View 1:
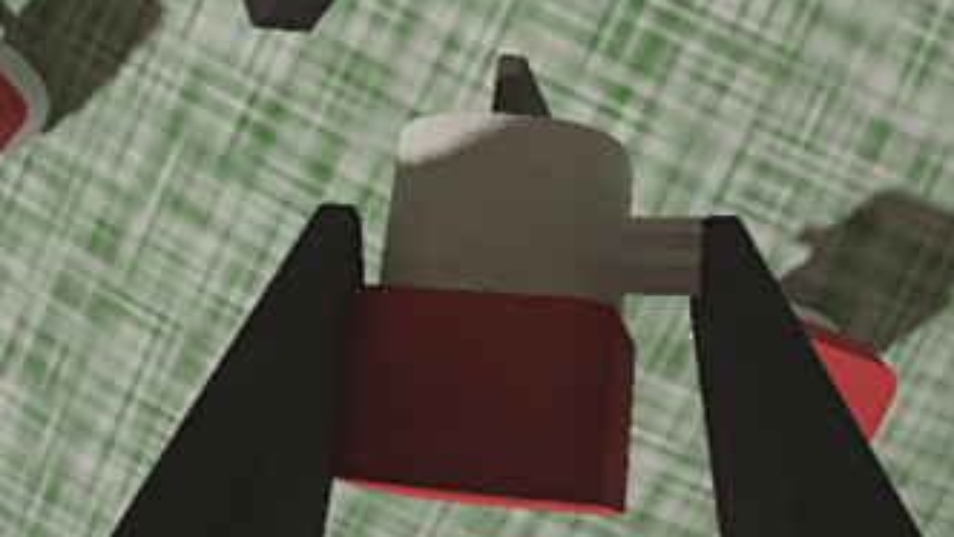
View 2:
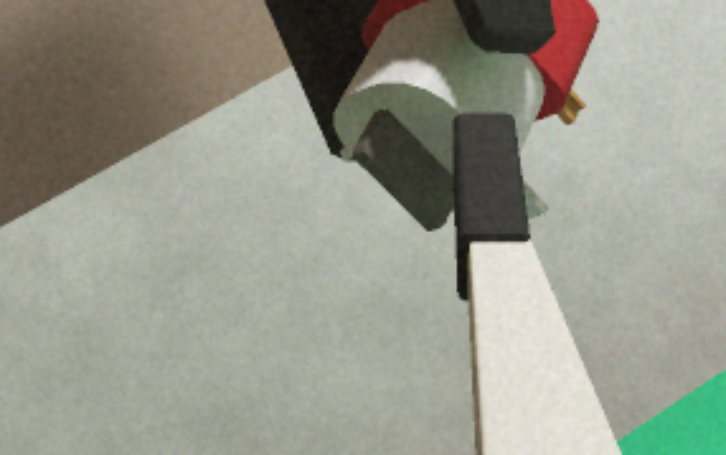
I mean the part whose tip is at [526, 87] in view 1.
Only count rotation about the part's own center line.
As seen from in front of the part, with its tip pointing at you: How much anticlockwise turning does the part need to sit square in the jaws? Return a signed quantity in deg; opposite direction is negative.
+11

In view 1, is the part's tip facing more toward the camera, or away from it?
Away
